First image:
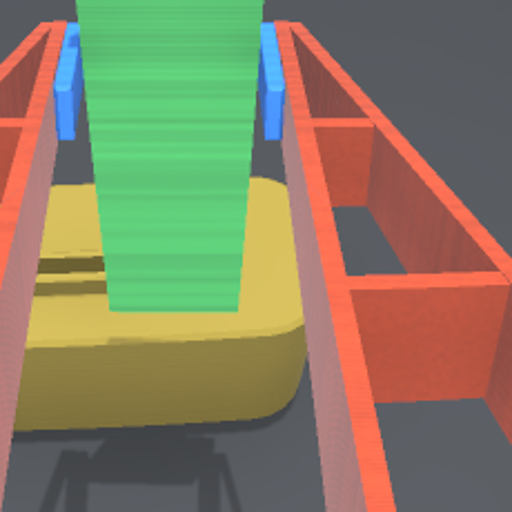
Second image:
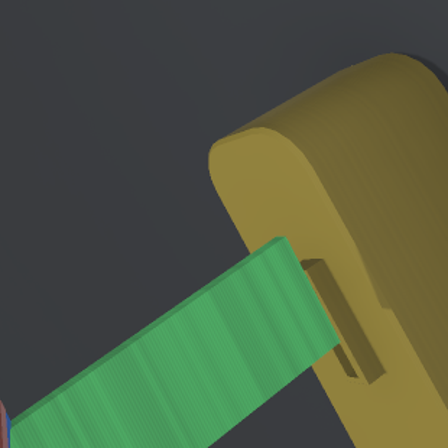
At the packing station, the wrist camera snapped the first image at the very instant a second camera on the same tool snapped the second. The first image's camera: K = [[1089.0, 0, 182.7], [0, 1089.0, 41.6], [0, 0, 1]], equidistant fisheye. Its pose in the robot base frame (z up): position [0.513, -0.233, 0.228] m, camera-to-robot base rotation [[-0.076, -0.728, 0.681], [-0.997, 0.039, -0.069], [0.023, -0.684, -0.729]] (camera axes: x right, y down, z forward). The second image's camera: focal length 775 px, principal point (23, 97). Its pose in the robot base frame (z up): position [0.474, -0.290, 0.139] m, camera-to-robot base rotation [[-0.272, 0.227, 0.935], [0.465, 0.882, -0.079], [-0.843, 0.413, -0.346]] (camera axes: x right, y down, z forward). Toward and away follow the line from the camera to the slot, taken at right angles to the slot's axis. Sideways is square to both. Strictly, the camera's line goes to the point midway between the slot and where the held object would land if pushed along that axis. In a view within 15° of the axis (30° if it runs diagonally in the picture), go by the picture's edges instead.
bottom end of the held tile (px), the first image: (174, 305)
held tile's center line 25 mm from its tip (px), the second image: (213, 358)
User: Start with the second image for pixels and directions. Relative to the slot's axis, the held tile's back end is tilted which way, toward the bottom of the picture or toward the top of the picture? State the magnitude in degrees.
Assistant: 1 degree down
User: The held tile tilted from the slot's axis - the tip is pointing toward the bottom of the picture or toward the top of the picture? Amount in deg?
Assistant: 1 degree up
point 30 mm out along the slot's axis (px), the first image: (89, 172)
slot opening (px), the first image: (96, 264)
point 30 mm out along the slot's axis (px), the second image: (220, 404)
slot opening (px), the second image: (325, 327)
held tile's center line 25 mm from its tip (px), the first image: (172, 231)
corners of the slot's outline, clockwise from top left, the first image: (35, 258), (156, 253), (157, 269), (35, 274)
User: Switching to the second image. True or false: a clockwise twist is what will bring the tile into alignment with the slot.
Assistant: False
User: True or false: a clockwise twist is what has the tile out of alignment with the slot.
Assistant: True
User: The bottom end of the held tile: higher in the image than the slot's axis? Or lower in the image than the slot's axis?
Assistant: higher
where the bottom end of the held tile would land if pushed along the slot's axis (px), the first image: (173, 327)
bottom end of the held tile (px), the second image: (308, 288)
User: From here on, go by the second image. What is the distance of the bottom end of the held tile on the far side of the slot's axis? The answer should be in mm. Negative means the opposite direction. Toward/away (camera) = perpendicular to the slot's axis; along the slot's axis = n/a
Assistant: -18.6
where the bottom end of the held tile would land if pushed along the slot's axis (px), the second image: (338, 267)
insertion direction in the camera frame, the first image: [-0.02, 0.68, 0.73]
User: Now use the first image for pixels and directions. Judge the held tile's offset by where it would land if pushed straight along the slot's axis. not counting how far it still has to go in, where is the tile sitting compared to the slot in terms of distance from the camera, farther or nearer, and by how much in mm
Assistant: nearer, 14.2 mm
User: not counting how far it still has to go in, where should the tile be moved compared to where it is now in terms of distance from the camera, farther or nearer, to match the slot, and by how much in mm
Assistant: farther, 14.2 mm
